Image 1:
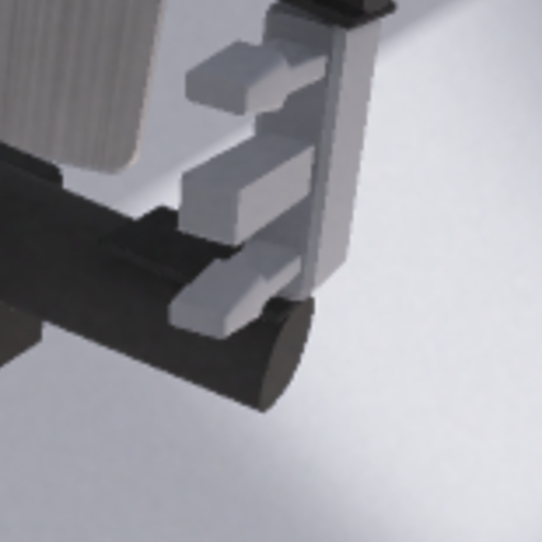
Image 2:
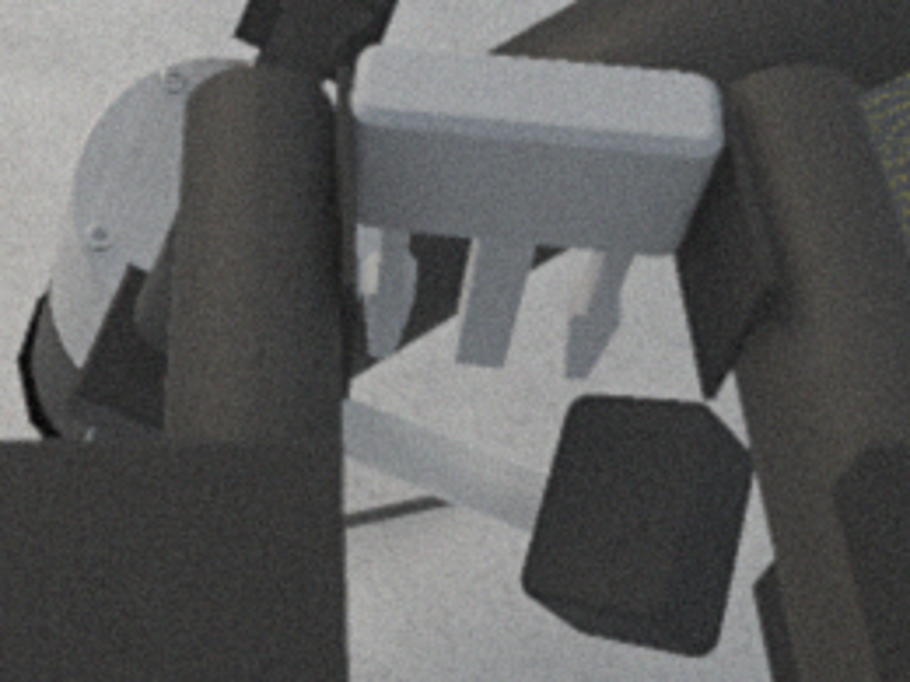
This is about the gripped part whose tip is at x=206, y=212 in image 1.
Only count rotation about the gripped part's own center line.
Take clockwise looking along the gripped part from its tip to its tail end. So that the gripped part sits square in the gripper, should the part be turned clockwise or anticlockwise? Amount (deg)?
clockwise, 7.2 degrees

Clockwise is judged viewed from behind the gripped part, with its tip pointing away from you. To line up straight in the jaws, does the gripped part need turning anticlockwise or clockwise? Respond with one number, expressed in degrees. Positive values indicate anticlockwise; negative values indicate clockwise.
7.2
